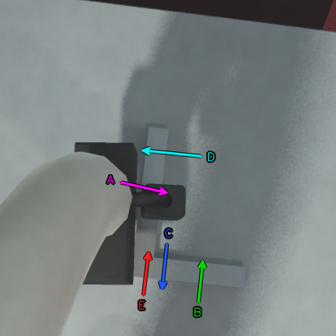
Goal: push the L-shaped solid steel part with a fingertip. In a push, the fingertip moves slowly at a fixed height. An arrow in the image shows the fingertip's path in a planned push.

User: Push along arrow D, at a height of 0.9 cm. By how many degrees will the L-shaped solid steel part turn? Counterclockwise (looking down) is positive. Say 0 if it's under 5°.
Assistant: 17
